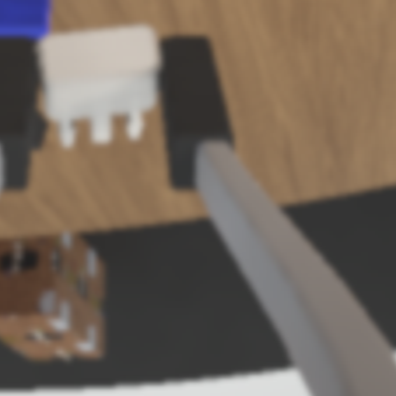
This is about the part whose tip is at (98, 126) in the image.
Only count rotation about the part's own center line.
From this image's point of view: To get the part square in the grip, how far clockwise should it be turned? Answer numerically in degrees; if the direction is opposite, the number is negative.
7
